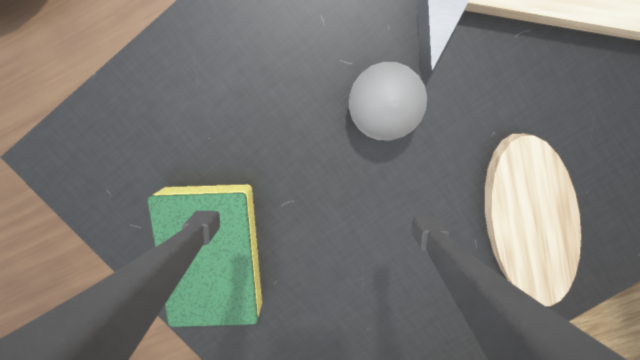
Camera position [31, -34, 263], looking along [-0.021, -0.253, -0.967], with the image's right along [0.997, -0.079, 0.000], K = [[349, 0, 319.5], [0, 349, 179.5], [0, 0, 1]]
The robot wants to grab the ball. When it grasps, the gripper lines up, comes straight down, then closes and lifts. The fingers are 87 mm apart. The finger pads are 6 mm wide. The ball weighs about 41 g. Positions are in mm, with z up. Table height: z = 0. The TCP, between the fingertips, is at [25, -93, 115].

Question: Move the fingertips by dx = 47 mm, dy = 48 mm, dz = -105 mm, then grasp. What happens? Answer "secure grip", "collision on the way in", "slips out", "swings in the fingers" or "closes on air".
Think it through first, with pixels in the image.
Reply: Open fingertips: [317, 97] and [439, 101]
Their height above the table: 9 mm
Way in: clear.
The fingers overlap it by 41 mm from their tips.
Width at the pads: 49 mm
Once gripped, the pads press on it about 5° from head-on.
Weight: about 41 g
Center of mass: [386, 102], 1 mm horizontally from the middle of where it's gripped
The pads can hold that.
Answer: secure grip

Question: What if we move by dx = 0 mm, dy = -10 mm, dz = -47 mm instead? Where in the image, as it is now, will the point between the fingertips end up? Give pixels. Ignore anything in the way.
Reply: [318, 209]

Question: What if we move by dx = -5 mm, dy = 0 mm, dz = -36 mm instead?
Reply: [307, 199]

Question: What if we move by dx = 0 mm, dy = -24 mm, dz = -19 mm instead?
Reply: [320, 251]

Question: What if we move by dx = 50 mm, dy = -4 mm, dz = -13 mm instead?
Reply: [417, 213]
